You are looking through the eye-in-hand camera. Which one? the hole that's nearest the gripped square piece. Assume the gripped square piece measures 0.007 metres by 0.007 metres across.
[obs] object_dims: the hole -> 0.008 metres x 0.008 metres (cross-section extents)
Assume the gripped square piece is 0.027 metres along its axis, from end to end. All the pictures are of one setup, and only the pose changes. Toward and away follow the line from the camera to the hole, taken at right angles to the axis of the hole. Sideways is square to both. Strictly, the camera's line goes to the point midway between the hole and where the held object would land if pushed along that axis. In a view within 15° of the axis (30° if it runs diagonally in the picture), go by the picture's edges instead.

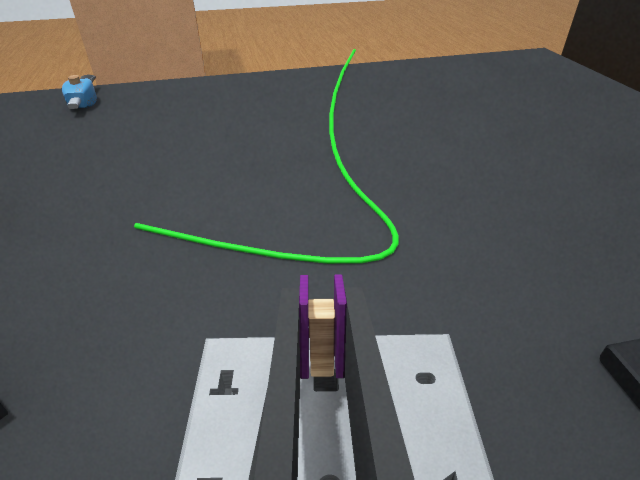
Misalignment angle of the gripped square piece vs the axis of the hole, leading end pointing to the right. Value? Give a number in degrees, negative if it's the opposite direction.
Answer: +1
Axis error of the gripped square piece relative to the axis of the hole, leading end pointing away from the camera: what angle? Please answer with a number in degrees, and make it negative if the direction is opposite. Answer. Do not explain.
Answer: 0
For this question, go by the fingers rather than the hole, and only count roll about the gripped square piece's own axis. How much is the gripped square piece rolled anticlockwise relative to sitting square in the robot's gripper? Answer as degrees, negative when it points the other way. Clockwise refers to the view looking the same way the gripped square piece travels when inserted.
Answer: 0
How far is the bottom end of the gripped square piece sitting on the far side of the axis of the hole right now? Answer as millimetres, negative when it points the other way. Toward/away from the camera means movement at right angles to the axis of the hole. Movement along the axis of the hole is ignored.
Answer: +0.7
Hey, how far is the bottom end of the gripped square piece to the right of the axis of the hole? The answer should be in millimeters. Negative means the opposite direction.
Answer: -1.2
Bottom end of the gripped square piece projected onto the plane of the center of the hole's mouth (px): (322, 378)

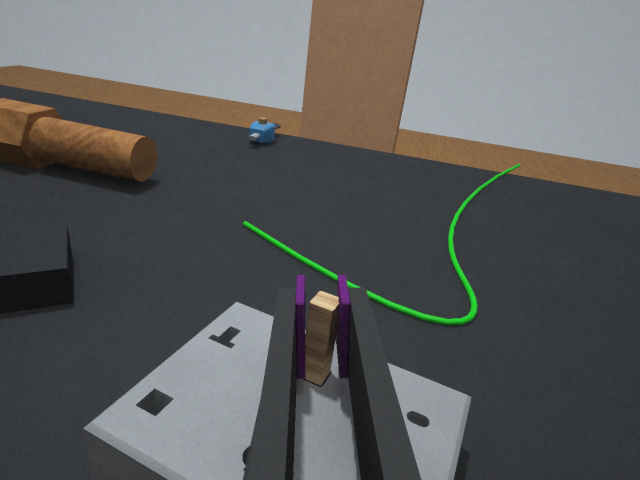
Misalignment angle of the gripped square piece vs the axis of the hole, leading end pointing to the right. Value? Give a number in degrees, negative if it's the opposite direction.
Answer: 0
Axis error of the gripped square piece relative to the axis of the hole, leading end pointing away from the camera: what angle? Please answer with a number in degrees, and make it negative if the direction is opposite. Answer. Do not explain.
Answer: 0
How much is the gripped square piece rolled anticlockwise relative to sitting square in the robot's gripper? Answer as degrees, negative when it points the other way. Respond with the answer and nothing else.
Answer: -27
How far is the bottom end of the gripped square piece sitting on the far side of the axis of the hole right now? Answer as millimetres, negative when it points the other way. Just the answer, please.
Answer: -0.1
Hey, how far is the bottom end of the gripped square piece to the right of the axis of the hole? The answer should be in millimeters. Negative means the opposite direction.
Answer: 0.0
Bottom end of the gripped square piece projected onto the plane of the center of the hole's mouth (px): (315, 374)

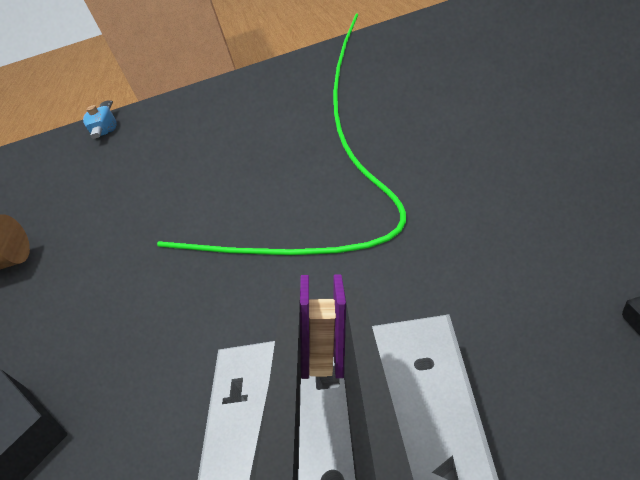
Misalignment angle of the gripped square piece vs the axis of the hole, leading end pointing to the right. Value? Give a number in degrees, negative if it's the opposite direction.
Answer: -14
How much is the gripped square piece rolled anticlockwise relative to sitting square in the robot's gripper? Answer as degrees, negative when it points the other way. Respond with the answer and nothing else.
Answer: 0
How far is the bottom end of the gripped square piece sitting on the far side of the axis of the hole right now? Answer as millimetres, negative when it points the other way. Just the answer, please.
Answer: -2.2
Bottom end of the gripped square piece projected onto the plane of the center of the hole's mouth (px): (328, 383)

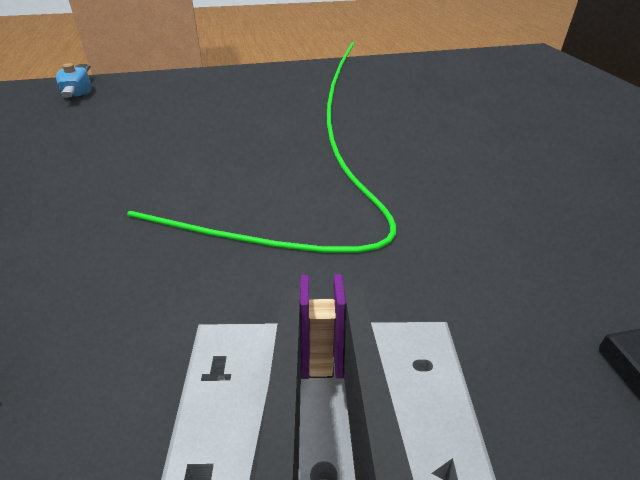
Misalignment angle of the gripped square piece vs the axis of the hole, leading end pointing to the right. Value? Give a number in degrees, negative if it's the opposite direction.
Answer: 0
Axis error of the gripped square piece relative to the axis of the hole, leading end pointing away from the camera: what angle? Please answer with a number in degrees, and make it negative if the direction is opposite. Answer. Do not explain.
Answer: 0
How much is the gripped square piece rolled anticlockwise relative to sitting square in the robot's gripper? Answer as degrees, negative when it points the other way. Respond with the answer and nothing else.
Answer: 0
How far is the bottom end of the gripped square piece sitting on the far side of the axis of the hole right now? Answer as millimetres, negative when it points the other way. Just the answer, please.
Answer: 0.0
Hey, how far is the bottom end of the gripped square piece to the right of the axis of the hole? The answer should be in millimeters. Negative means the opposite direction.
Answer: 0.0
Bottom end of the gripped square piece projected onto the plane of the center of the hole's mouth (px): (320, 366)

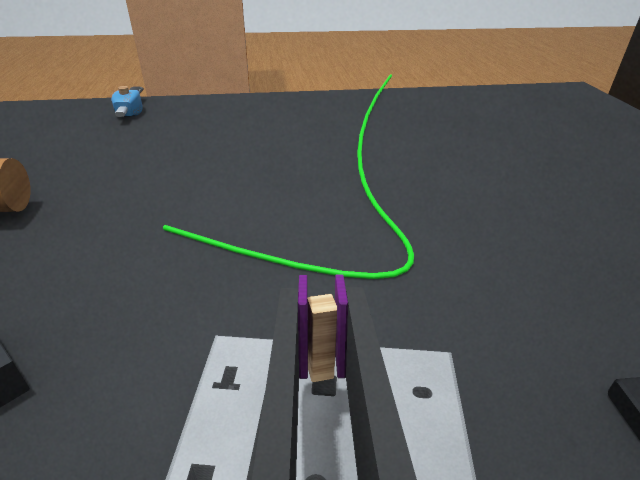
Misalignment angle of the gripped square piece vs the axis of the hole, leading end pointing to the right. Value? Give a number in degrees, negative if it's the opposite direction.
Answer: 0
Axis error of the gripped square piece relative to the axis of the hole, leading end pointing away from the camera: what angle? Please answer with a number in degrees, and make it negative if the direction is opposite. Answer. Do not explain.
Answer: -5
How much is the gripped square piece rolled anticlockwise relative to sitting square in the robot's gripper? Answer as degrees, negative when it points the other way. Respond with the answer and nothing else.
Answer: +12
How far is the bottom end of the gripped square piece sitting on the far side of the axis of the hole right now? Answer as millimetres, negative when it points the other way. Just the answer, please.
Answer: -3.8
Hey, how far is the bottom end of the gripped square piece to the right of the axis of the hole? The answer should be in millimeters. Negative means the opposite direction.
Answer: -1.4
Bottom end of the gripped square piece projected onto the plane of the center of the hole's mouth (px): (319, 395)
